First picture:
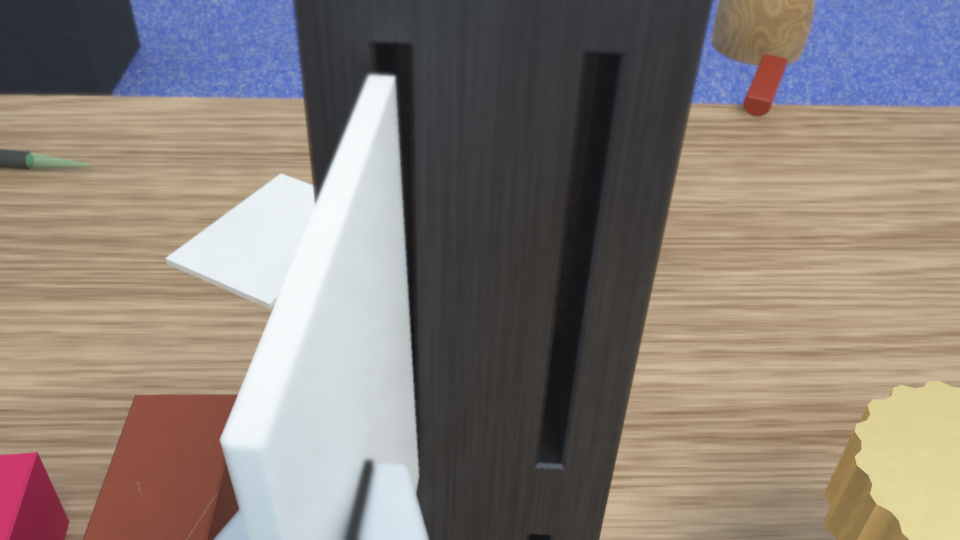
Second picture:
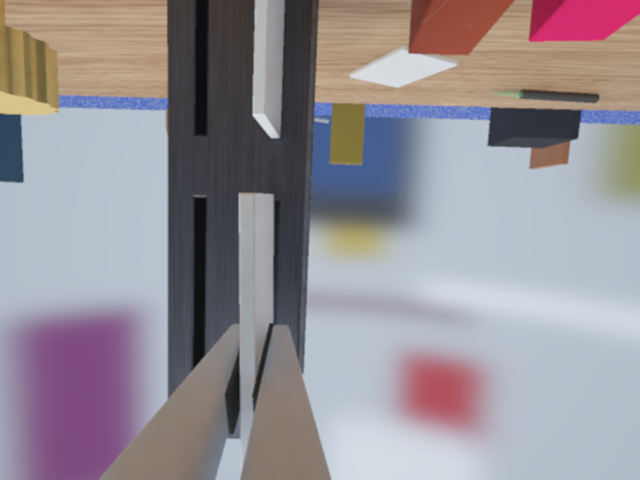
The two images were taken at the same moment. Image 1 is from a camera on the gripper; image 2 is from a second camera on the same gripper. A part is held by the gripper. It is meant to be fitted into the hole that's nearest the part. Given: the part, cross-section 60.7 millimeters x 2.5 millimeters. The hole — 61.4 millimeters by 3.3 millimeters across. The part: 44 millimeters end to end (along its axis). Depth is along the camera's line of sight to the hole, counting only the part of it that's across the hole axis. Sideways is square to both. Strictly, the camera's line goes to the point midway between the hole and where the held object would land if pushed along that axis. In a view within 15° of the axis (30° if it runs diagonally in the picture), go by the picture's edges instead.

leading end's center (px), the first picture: [398, 312]
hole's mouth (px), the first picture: [399, 292]
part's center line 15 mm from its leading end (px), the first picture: [375, 409]
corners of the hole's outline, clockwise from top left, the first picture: [373, 45], [408, 47], [416, 459], [393, 458]
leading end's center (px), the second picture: [268, 302]
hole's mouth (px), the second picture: [269, 308]
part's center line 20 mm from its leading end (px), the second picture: [261, 327]
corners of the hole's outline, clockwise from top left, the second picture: [266, 199], [278, 200], [271, 409], [260, 409]
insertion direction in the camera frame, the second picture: [0.00, -0.11, 0.99]
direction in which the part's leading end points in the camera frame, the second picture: [-0.06, -0.11, 0.99]
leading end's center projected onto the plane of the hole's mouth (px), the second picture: [269, 301]
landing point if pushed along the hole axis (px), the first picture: [400, 305]
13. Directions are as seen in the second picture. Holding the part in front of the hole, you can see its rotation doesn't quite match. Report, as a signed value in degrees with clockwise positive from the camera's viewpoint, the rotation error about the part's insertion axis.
-2 degrees
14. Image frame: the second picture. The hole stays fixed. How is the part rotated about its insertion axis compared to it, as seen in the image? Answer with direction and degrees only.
counterclockwise 2 degrees
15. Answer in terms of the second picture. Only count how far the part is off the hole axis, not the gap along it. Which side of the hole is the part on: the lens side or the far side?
the lens side
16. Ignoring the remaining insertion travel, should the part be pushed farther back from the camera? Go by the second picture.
Yes.
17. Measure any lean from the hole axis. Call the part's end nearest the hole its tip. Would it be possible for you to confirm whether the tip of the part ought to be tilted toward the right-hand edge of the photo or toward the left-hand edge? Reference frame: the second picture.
It ought to be tilted toward the right-hand edge.
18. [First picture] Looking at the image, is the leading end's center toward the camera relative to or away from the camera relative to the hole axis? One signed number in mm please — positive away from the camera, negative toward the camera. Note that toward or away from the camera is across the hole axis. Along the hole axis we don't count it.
2
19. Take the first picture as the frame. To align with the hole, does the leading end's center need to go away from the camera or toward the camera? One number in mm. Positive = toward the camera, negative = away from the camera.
2
